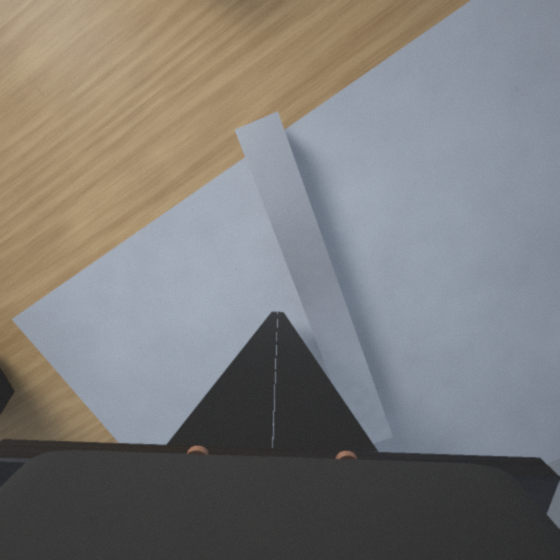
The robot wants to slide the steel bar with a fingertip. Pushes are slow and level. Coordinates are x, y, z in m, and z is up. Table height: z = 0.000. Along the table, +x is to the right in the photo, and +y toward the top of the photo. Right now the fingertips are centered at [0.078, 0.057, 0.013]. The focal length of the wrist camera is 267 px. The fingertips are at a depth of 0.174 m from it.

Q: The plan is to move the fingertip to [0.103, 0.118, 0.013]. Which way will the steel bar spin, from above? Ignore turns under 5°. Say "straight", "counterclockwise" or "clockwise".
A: clockwise

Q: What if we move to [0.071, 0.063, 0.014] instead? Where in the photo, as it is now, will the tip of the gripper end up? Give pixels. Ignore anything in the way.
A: [266, 306]

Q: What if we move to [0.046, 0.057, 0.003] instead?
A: [231, 310]

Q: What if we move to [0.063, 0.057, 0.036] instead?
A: [251, 327]

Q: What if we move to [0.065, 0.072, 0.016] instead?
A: [256, 293]
